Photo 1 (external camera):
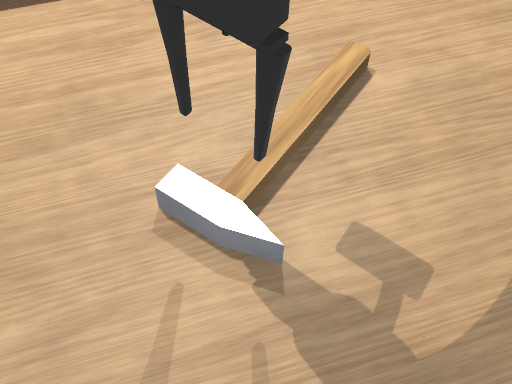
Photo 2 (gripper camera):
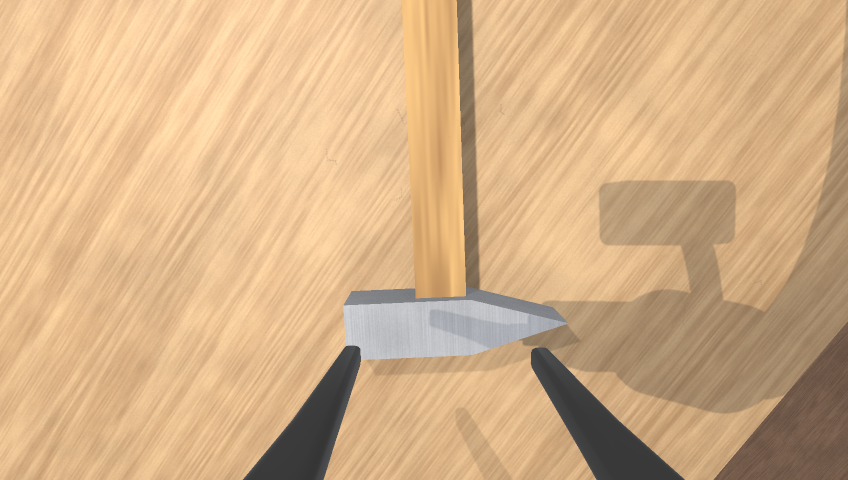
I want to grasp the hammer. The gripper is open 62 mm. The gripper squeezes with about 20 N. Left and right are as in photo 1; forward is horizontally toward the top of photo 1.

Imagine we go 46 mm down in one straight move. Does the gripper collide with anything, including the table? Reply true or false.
false
